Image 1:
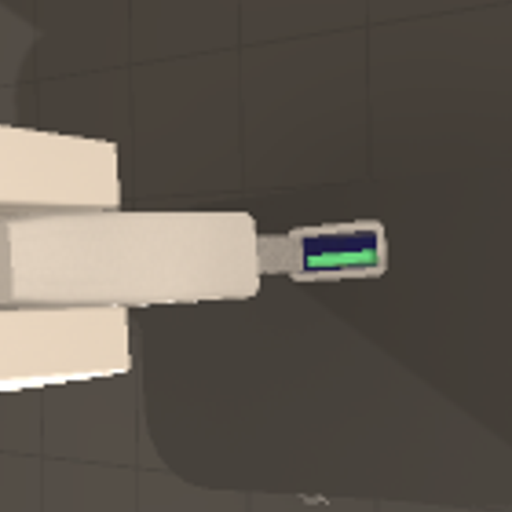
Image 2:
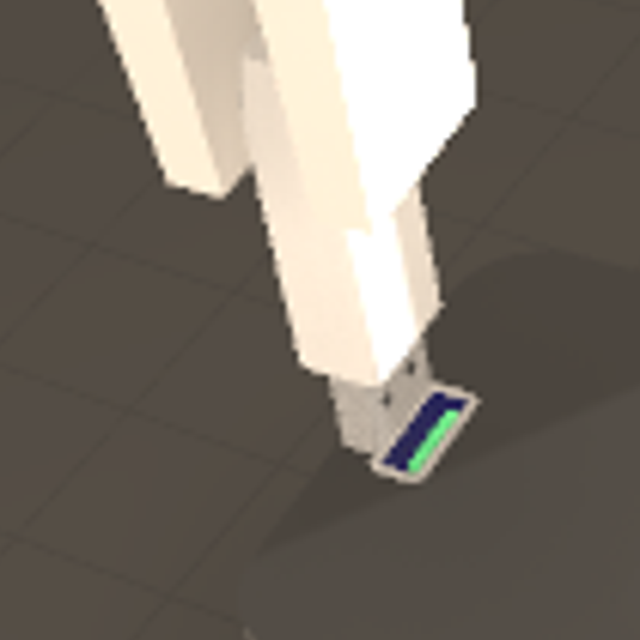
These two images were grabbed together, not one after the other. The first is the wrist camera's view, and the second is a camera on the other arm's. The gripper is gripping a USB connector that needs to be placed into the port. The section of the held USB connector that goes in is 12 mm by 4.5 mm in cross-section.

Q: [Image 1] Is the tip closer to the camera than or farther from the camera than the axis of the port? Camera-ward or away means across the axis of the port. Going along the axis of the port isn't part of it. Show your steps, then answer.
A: Image 1: tip at [264, 257], port at [335, 251]
Image 2: tip at [389, 415], port at [424, 432]
Let g be the gap along the axis, d the offset away from image 1's camera, and s the offset downward in image 1
s ≈ 0.7 mm
In image 1 it looks 9.0 mm out along the axis: 0.54 g + 0.84 d = 9.0
In image 2 it looks 2.7 mm out along the axis: 0.71 g - 0.5 d - 0.49 s = 2.7
Solving: g = 8.1 mm, d = 5.5 mm
So: farther
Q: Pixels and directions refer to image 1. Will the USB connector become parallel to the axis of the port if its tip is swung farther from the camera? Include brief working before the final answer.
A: If it were straight, the USB connector would be seen about 36° from end-on
It's seen about 34° from end-on
Its back end leans 36 - 34 = 2° closer to the camera, so its tip points farther from the camera
So: no
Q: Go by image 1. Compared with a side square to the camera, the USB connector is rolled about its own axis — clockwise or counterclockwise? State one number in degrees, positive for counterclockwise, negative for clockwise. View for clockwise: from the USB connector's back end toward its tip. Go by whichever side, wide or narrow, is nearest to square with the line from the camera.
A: 3
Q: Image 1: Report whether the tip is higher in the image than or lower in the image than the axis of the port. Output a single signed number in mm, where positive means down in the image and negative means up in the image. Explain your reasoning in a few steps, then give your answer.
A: Tip at [264, 257], port at [335, 251]
Gap along the axis ≈ 8.2 mm
Pushed straight in, it lands at [300, 257]
Its miss has a component of 5.4 px down in the image
Scale that way ≈ 7.58 px/mm
Offset = 5.4 / 7.58 = 0.7 mm
So: 0.7
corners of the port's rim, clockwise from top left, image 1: [294, 237], [376, 229], [378, 266], [297, 273]
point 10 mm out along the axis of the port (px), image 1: [291, 251]
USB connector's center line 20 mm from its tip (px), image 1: [169, 259]
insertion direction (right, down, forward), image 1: [0.73, 0.00, 0.69]
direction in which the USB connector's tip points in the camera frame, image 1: [0.70, -0.02, 0.71]
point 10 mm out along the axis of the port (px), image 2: [408, 370]
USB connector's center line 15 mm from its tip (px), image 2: [367, 315]
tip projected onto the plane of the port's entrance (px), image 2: [402, 466]
